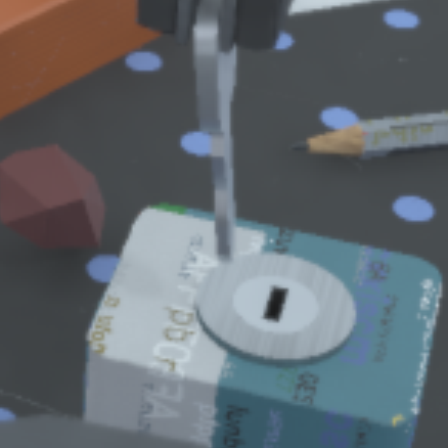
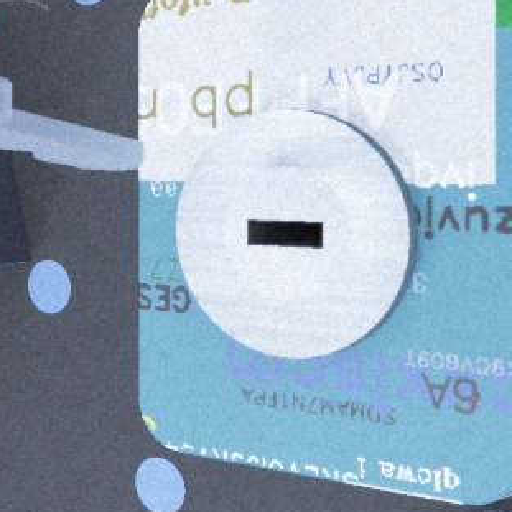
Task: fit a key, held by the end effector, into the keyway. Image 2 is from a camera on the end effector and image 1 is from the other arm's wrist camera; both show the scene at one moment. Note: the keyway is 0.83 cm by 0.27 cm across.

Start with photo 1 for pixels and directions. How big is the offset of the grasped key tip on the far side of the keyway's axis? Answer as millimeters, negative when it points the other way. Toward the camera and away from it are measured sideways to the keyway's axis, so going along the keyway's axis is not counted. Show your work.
Photo 1: tip at [226, 257], keyway at [275, 304]
Photo 2: tip at [128, 160], keyway at [284, 233]
Let g be the gap along the axis, d the offset away from photo 1's camera, and s the offset to the right in photo 1
s ≈ -8.3 mm
In photo 1 it looks 5.7 mm out along the axis: 0.76 g + 0.65 d + 0.01 s = 5.7
In photo 2 it looks 13.7 mm out along the axis: 0.49 g - 0.87 d - 0.01 s = 13.7
Solving: g = 14.2 mm, d = -7.7 mm
So: -7.7
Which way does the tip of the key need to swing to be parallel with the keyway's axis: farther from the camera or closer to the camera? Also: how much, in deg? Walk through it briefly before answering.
If it were straight, the key would be seen about 50° from end-on
It's seen about 52° from end-on
Its tail end leans 52 - 50 = 2° farther from the camera, so its tip points closer to the camera
So: 2° farther
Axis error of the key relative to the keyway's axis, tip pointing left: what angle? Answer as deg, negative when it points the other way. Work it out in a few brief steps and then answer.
Tip at [226, 257]
30 mm back along its center line: [217, 88]
If it were straight, that would be at [246, 92]
The difference has a component of 29.4 px left
At about 7.21 px/mm, that's 29.4 / 7.21 = 4.1 mm
Its tail end leans asin(4.1 / 30) = 8° that way, so its tip points right
So: -8
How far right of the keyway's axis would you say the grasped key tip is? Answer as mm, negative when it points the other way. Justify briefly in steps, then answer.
Tip at [226, 257], keyway at [275, 304]
Gap along the axis ≈ 14.3 mm
Pushed straight in, it lands at [218, 328]
Its miss has a component of 53.8 px left
Scale that way ≈ 6.46 px/mm
Offset = 53.8 / 6.46 = 8.3 mm
So: -8.3
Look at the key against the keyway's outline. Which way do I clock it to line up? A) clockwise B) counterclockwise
A
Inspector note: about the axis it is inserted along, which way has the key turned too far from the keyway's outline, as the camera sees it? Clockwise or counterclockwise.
counterclockwise
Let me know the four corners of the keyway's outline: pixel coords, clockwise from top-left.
[272, 286], [288, 289], [279, 322], [262, 318]
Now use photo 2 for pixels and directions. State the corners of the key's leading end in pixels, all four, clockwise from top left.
[119, 151], [138, 149], [138, 168], [119, 170]
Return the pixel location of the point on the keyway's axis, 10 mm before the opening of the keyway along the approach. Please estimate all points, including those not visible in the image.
[230, 236]
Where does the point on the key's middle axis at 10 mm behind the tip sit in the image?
[66, 145]
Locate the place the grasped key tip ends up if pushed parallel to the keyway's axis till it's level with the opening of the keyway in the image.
[208, 160]
